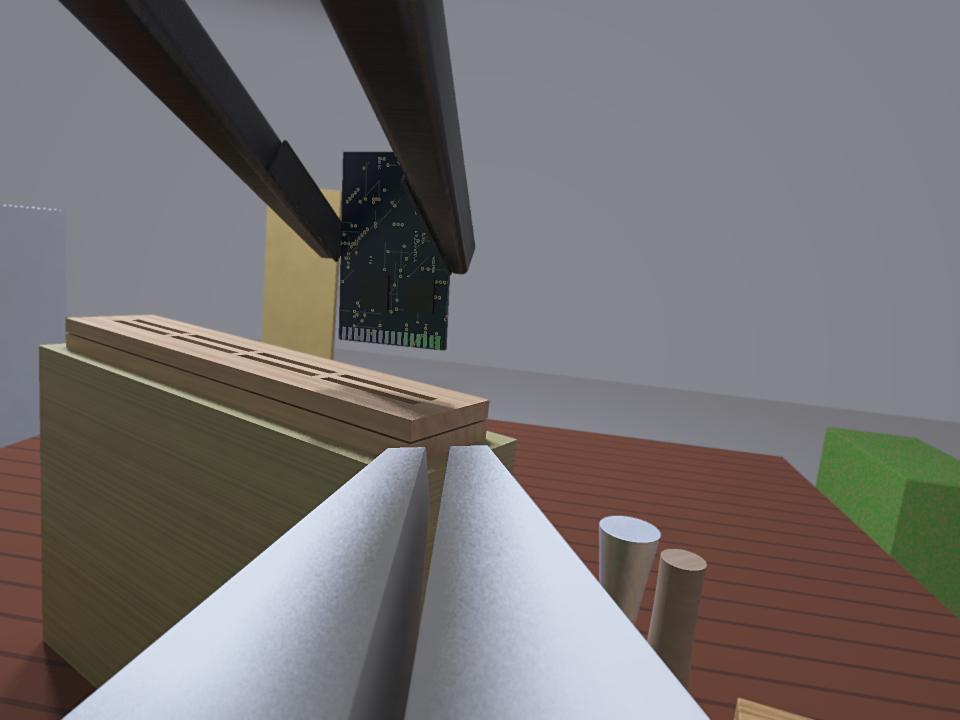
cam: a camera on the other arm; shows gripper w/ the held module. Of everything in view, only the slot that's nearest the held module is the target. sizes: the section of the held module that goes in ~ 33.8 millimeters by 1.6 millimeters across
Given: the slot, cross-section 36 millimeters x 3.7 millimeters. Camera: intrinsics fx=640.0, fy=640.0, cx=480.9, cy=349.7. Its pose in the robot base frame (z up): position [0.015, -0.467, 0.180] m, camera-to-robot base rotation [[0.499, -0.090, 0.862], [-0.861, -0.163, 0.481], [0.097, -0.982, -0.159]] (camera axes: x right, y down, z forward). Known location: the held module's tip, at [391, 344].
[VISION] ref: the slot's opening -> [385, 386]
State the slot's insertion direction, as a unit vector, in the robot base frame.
[0.00, 0.00, -1.00]

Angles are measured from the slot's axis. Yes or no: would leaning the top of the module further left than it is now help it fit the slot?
no

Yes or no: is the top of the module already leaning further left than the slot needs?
yes

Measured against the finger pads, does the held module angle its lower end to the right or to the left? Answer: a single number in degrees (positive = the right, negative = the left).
+3

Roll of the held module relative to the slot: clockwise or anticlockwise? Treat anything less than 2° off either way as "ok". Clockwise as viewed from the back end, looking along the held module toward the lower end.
Anticlockwise

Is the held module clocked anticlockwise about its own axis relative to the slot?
Yes

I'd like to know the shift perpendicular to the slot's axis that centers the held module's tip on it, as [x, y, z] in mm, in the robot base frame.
[0.3, 1.1, 0.0]

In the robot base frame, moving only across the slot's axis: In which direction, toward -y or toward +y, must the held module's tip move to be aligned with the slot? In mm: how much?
+y, 1.1 mm

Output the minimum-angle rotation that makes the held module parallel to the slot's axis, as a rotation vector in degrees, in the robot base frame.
[3, 0, 0]

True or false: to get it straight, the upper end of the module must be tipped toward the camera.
True
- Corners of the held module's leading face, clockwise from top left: [338, 339], [341, 339], [446, 350], [444, 350]
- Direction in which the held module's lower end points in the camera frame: [-0.05, 0.99, 0.14]
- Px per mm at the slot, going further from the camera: 0.8

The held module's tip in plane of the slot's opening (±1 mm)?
No
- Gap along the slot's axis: 12.6 mm
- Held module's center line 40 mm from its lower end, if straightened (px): [401, 202]
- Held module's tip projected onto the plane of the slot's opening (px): [387, 387]
